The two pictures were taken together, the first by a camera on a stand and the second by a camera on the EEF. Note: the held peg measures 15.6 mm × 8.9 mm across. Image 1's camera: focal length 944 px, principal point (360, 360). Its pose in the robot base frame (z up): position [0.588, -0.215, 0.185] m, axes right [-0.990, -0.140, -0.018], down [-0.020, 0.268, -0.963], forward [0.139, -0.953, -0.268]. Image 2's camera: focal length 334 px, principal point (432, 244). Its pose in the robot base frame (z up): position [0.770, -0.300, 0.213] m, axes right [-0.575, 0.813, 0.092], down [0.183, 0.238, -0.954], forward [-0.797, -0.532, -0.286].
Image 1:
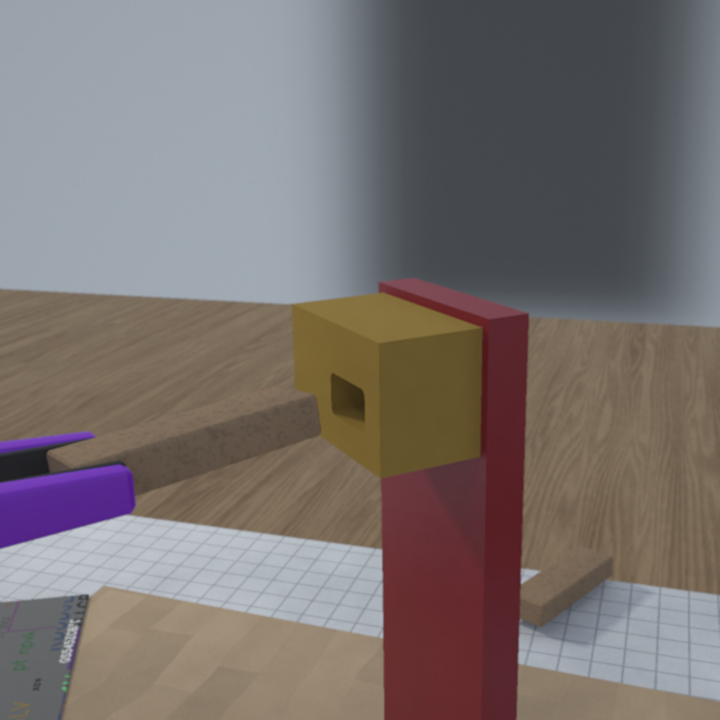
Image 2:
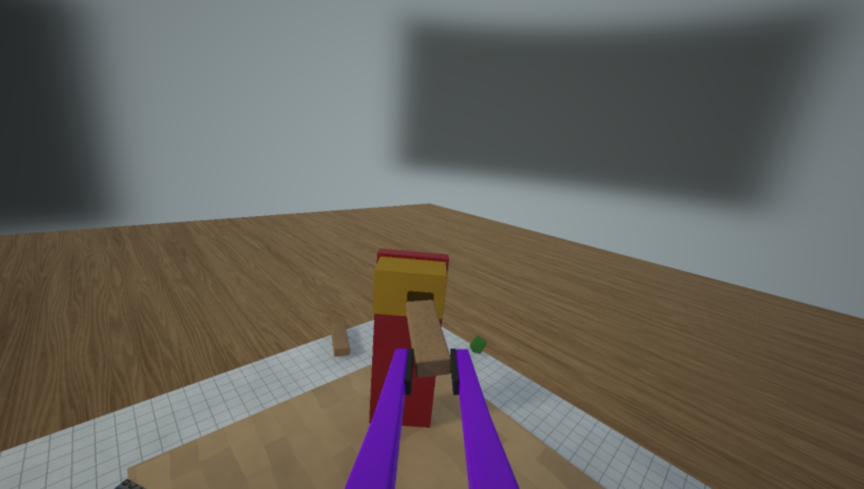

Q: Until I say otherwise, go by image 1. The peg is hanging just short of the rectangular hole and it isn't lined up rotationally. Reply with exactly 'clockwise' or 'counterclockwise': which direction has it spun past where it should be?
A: counterclockwise

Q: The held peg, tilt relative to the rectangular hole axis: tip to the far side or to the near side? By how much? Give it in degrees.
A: 7.8 degrees to the far side

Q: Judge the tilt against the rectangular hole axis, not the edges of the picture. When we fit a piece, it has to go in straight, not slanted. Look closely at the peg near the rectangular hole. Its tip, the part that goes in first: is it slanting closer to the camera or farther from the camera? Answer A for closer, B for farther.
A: B

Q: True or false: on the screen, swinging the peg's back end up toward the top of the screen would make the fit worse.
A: False

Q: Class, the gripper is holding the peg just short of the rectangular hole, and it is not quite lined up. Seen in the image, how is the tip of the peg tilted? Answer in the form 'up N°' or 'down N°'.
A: up 6.2°
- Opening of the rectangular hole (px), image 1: (347, 402)
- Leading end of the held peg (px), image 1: (299, 409)
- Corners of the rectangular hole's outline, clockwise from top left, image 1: (330, 371), (364, 390), (365, 434), (331, 413)
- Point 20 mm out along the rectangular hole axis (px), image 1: (260, 417)
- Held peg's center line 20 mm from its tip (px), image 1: (215, 435)
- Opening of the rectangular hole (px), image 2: (420, 299)
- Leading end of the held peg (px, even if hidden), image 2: (419, 307)
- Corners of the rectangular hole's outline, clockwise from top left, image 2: (407, 290), (434, 292), (433, 307), (406, 305)
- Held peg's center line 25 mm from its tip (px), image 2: (425, 333)
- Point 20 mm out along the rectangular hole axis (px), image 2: (419, 315)
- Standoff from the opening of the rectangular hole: 11 mm
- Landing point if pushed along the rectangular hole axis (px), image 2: (420, 298)
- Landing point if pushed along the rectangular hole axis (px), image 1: (347, 401)
